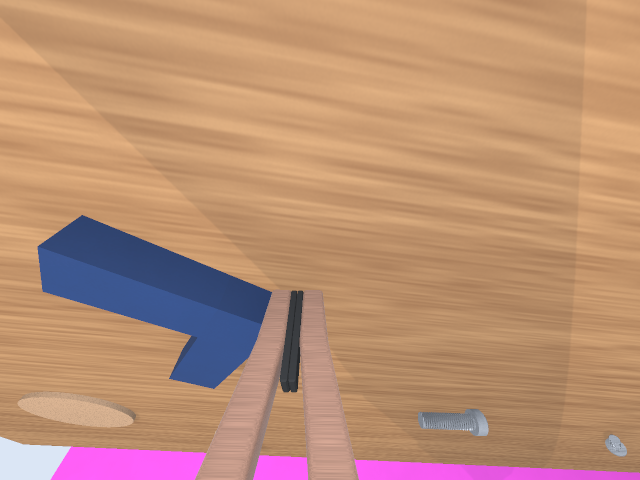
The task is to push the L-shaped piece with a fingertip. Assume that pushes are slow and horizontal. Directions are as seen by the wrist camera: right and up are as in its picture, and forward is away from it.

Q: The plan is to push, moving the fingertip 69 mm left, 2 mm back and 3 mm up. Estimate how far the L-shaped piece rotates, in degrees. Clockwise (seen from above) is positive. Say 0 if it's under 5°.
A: -23
